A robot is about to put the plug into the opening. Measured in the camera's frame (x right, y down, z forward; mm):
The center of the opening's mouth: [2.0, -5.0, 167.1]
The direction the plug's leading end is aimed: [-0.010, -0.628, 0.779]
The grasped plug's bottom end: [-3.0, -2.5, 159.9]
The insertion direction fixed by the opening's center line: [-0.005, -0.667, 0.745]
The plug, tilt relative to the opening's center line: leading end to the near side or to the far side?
Far side

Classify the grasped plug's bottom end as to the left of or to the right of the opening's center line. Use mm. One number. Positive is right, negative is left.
-5.0

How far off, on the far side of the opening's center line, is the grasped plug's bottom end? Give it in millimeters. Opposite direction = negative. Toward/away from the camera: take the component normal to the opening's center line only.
-3.0

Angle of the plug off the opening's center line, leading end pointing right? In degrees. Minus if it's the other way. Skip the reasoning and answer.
0
